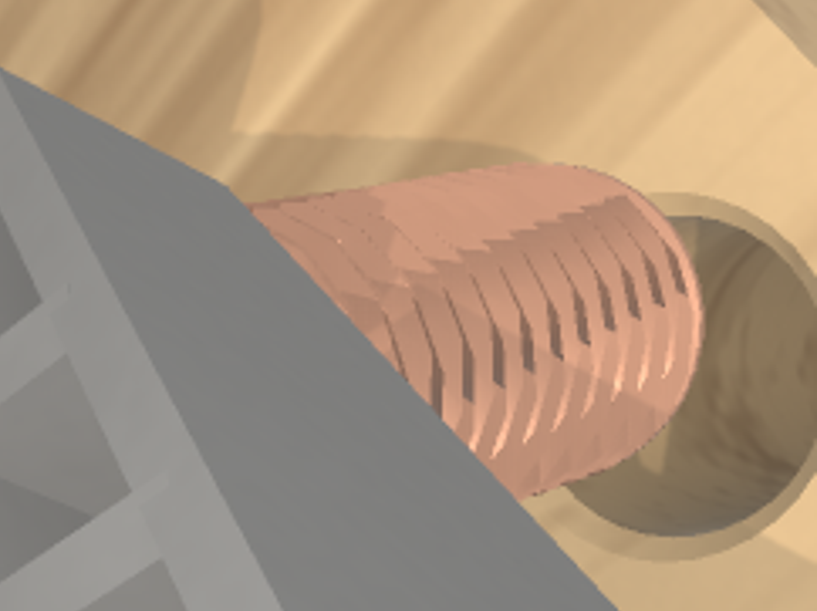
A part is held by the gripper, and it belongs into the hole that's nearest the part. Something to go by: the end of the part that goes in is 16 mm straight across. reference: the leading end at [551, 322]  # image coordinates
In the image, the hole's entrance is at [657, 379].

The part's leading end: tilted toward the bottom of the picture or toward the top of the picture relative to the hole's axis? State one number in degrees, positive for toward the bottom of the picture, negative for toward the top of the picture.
-4

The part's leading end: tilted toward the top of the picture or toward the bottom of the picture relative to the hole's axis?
up
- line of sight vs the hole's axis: 29 degrees
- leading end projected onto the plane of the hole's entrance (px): [655, 313]

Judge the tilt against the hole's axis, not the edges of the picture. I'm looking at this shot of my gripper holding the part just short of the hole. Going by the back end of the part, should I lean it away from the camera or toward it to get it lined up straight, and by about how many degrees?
Away from the camera, 5°

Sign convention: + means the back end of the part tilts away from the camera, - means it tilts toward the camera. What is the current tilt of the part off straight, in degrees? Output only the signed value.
-5
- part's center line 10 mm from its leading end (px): [450, 346]

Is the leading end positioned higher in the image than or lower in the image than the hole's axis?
higher

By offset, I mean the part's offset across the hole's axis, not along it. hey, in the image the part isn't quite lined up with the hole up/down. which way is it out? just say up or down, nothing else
up
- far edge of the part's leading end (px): [418, 339]
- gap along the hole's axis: 9.8 mm
